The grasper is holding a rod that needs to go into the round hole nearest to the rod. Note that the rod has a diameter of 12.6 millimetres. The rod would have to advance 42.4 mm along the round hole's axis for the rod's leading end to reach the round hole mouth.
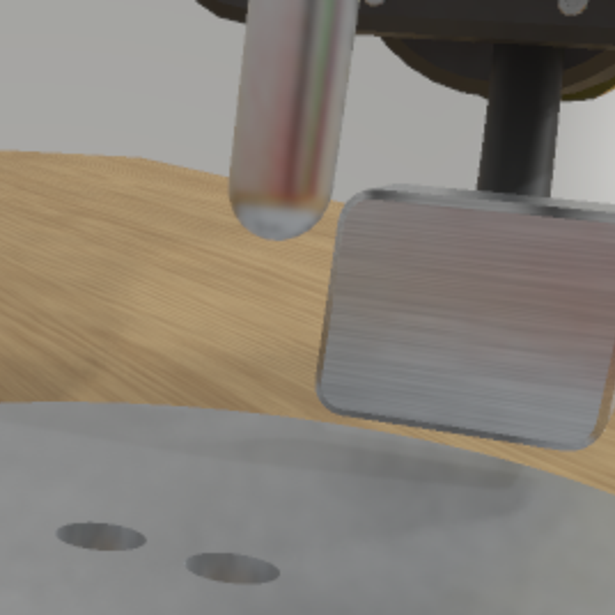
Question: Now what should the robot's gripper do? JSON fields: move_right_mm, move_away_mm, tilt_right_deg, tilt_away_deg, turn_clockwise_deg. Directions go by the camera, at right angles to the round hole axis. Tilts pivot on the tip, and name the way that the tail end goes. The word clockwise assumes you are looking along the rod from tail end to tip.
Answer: {"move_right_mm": 0.1, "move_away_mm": 0.1, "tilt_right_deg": 0, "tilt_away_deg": 0, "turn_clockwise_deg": 0}
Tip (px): (273, 239)
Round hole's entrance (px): (231, 567)
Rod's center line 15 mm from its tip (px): (290, 107)
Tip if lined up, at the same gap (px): (274, 239)
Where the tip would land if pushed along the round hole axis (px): (231, 568)
